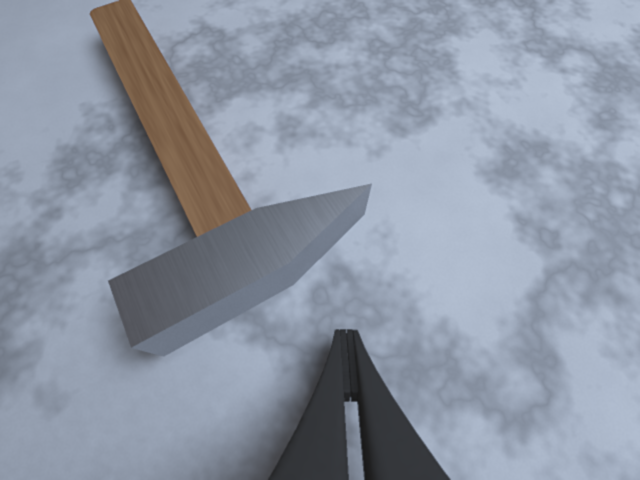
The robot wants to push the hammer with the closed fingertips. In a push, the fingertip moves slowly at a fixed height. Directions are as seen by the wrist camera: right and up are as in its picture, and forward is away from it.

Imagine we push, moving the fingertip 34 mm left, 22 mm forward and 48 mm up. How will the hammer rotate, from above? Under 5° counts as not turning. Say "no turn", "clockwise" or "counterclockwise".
counterclockwise

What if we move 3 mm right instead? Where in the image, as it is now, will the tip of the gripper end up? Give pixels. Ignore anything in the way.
[352, 333]

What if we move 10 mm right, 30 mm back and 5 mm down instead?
[383, 375]
